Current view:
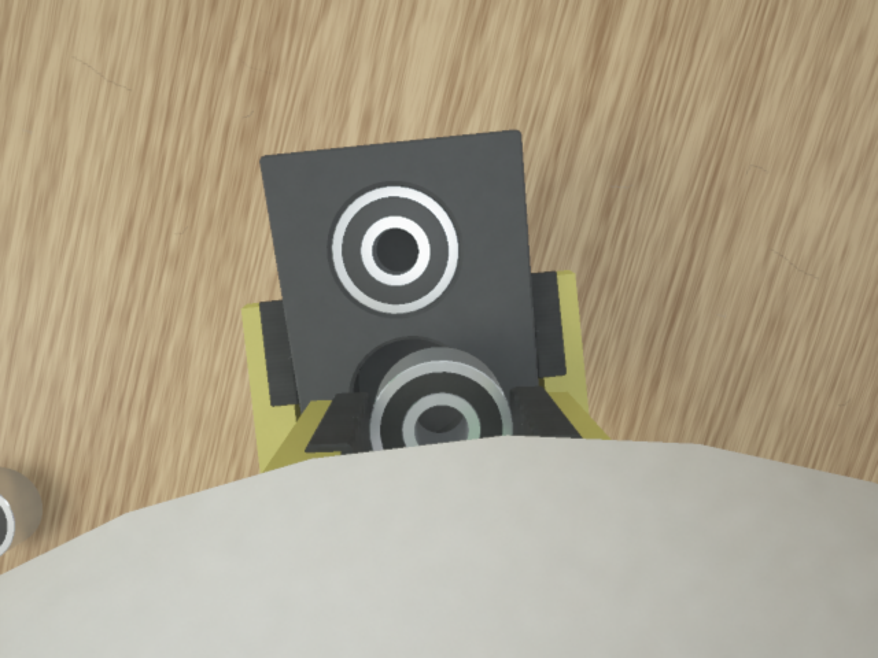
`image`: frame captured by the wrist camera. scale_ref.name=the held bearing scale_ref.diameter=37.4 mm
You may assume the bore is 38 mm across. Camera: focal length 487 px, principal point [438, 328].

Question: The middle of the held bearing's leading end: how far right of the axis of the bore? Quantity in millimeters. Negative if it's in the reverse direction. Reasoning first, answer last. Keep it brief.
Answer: Leading end at [439, 409], bore at [413, 398]
Gap along the axis ≈ 12.0 mm
Pushed straight in, it lands at [438, 396]
Its miss has a component of 25.5 px right
Scale that way ≈ 3.19 px/mm
Offset = 25.5 / 3.19 = 8.0 mm
So: 8.0
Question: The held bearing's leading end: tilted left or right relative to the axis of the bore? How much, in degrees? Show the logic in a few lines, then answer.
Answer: Leading end at [439, 409]
10 mm back along its center line: [440, 423]
If it were straight, that would be at [440, 423]
The difference has a component of 0.1 px right
At about 3.72 px/mm, that's 0.1 / 3.72 = 0.0 mm
Its back end leans asin(0.0 / 10) = 0° that way
So: 0 deg
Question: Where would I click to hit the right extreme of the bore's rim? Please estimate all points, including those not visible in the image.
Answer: [473, 398]
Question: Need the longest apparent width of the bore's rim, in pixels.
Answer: 121
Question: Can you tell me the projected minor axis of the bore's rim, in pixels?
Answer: 115
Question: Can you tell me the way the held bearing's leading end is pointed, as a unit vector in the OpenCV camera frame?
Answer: [-0.03, -0.19, 0.98]
